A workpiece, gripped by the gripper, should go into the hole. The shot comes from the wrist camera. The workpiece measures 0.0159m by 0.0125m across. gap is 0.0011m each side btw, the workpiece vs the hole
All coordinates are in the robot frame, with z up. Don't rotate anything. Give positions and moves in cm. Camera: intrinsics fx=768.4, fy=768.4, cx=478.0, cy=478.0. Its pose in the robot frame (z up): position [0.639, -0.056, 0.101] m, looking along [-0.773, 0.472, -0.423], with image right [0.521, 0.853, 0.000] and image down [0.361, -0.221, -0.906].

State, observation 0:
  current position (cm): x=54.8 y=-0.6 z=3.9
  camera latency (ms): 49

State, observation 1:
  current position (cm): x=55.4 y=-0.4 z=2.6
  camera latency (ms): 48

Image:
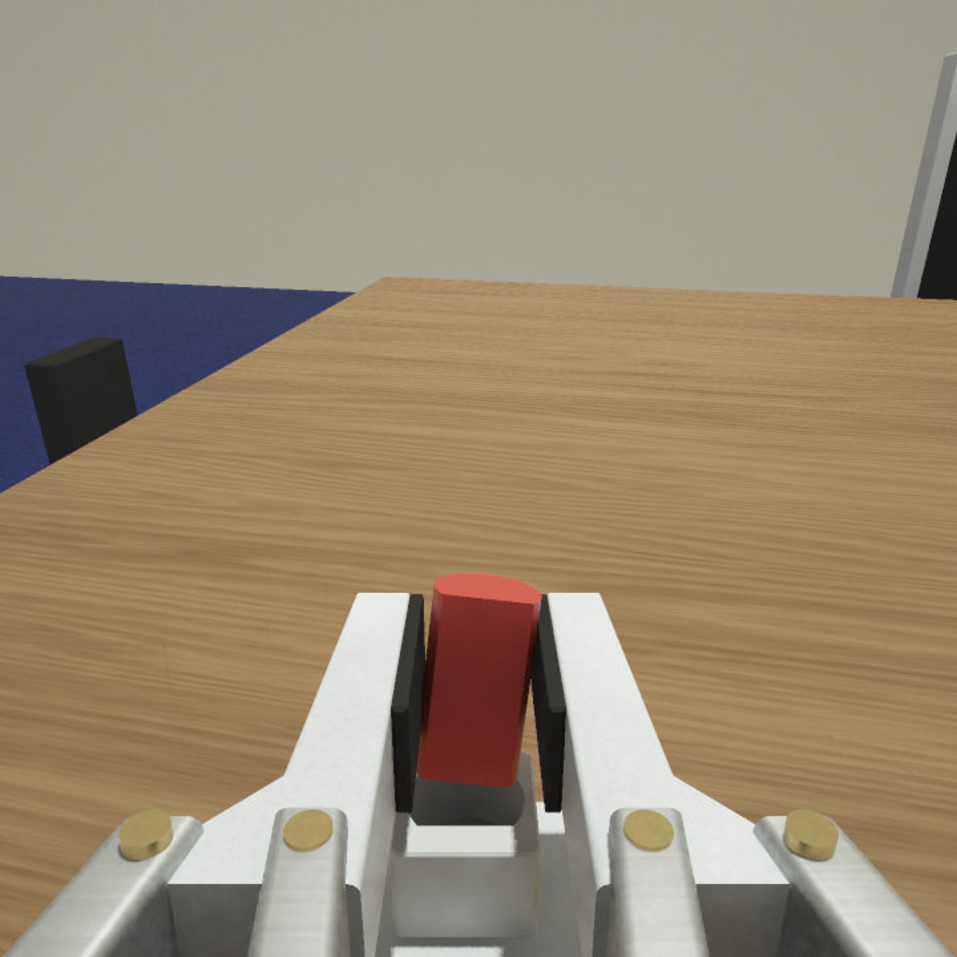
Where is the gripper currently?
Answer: x=55.4 y=-0.4 z=2.6
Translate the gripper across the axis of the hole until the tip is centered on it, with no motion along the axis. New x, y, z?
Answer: x=55.5 y=-0.4 z=2.6
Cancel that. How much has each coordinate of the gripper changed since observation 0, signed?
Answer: x=0.6 y=0.2 z=-1.3
